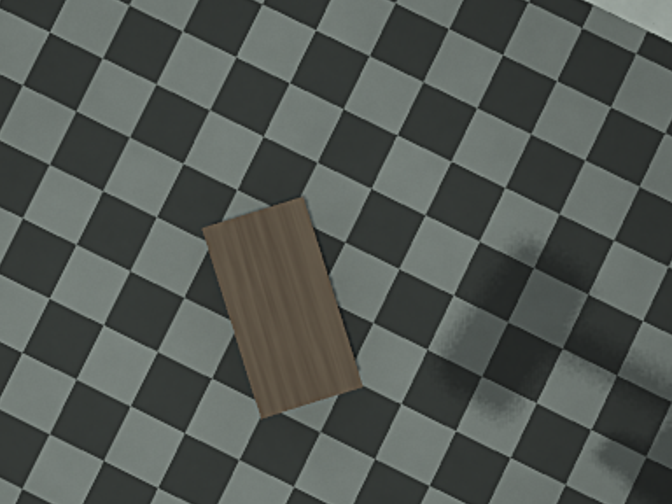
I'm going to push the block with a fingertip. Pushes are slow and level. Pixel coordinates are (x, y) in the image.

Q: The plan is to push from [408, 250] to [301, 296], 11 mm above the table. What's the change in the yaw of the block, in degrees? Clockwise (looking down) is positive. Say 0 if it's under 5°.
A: 0
